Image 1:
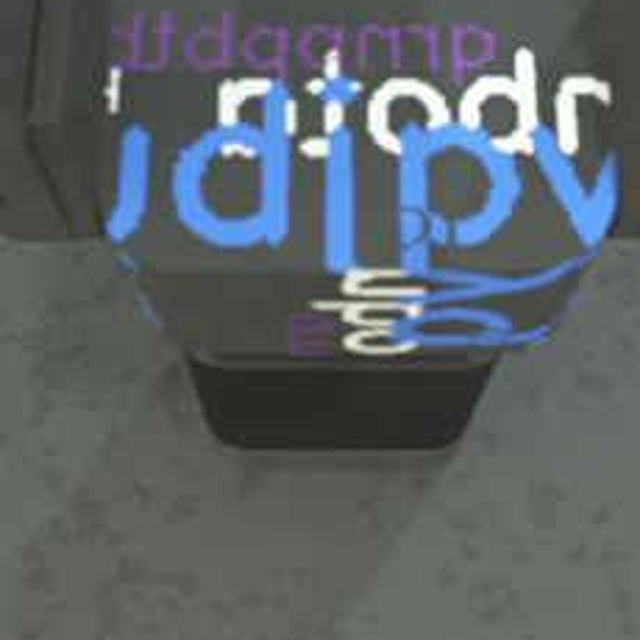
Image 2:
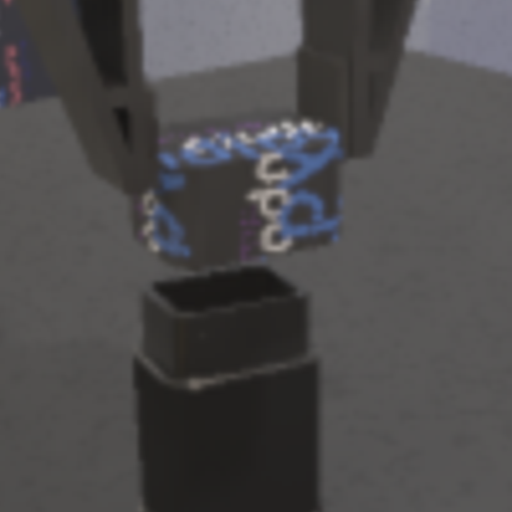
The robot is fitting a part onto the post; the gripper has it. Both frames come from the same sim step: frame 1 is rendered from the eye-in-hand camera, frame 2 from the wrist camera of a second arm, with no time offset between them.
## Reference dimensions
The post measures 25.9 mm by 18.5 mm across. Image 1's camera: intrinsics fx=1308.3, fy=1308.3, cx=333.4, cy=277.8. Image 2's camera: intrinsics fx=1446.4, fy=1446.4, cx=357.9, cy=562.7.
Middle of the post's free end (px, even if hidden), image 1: (347, 197)
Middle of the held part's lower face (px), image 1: (355, 201)
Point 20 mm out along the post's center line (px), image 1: (355, 77)
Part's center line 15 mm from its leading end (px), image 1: (356, 104)
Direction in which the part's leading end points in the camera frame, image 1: [0.01, 0.35, 0.94]
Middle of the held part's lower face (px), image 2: (236, 235)
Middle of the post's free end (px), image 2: (224, 288)
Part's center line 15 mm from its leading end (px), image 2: (231, 146)
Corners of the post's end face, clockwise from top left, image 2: (134, 283), (267, 260), (314, 293), (176, 319)
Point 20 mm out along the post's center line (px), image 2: (220, 174)
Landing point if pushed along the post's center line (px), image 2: (238, 298)
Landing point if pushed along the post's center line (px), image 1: (350, 256)

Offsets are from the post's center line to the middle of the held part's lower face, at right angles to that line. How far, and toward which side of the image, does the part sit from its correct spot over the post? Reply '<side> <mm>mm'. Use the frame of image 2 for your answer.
right 2.4mm

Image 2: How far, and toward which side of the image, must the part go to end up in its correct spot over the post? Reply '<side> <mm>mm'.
left 2.4mm

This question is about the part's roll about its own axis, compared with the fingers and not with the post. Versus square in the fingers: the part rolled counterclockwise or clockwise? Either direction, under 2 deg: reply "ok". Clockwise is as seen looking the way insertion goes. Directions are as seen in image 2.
ok

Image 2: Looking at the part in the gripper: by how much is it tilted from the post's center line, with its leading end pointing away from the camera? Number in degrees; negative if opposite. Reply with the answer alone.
+1

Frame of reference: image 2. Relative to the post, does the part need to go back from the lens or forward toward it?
Back from the lens, 4.8 mm.

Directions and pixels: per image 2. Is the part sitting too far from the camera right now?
No

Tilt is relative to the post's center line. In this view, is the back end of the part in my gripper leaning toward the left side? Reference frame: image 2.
Yes

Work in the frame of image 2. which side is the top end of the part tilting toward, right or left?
left

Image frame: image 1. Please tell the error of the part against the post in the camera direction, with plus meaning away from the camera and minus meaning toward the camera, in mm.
-5.3 mm

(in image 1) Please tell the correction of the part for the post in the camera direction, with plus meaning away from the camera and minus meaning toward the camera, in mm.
+5.3 mm
